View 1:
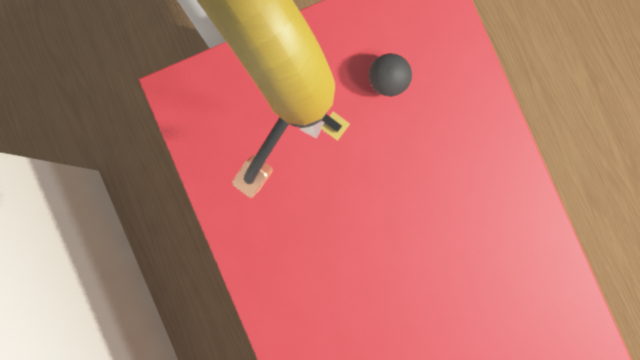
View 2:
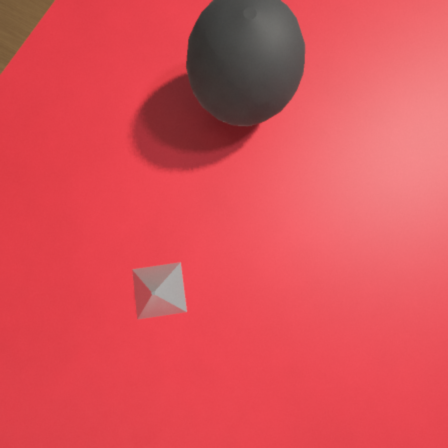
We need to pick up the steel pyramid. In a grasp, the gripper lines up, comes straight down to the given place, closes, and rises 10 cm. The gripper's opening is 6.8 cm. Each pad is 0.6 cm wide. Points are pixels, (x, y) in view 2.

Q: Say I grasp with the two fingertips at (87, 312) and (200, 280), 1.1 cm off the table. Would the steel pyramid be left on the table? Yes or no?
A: Yes
